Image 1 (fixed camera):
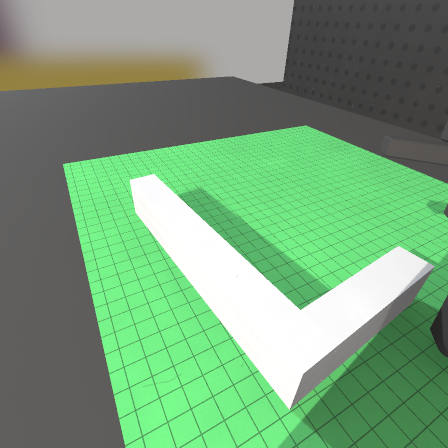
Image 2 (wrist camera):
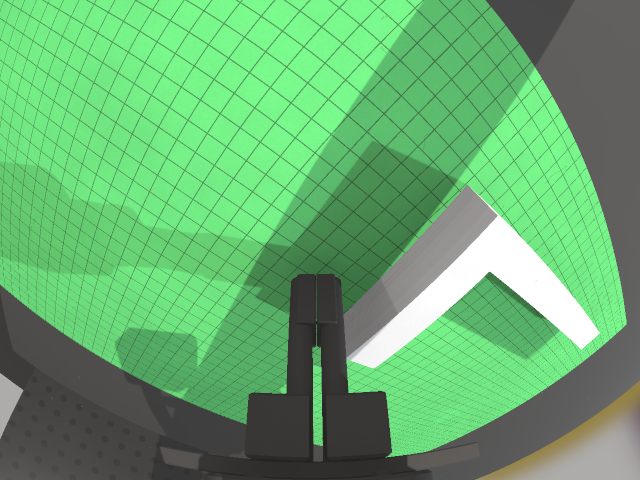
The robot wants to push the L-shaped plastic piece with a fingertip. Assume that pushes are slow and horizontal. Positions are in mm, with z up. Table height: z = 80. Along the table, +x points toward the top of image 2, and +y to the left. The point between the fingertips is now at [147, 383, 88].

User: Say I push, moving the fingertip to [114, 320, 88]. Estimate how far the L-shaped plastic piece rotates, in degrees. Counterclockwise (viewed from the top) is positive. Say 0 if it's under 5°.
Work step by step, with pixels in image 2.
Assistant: The push goes from [316, 289] to [436, 331].
In image 2, it goes mostly right.
The center of mass is at [510, 292]. Projected to the push's height, it's at [506, 286].
The push's line passes below the center of mass.
Pushing right, below the center of mass, turns it counterclockwise.
Answer: 27
